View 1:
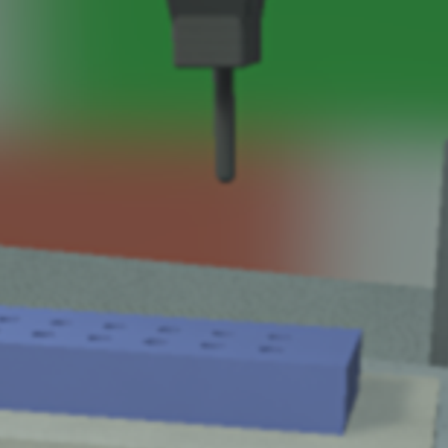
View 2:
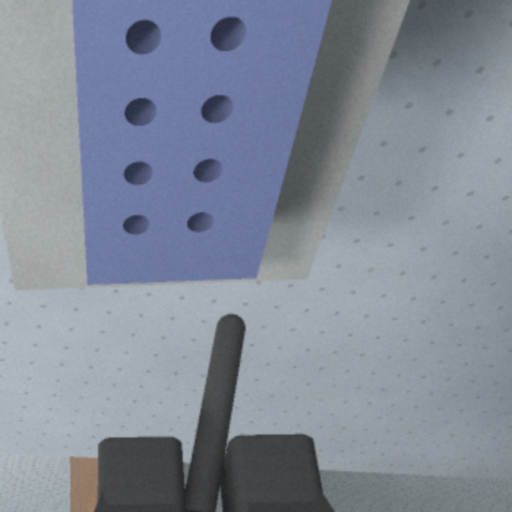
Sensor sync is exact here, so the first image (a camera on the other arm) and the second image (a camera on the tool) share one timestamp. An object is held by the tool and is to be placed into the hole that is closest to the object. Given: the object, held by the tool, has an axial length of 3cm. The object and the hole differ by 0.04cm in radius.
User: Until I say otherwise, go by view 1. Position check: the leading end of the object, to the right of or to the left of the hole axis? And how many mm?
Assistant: 0 mm

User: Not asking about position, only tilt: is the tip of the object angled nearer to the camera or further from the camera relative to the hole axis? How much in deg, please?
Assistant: Further, 15°

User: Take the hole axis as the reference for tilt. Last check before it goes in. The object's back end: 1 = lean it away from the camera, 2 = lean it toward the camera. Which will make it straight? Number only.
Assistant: 1

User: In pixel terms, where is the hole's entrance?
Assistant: [224, 333]

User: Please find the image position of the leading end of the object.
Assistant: [226, 182]

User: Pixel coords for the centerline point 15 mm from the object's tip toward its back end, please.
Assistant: [224, 107]

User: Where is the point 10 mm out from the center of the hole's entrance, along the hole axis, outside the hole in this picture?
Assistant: [225, 284]

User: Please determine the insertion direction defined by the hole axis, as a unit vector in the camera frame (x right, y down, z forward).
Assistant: [-0.04, 0.96, 0.29]

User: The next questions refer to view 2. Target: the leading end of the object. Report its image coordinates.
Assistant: [232, 317]

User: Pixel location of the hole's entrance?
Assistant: [208, 170]

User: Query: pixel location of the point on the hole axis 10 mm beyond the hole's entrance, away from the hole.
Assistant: [215, 215]

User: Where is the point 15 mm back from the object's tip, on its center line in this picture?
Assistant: [216, 407]

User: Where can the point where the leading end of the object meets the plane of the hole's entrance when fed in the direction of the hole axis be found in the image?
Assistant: [208, 169]

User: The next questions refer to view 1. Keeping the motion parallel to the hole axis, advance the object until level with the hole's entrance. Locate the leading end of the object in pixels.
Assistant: [223, 333]
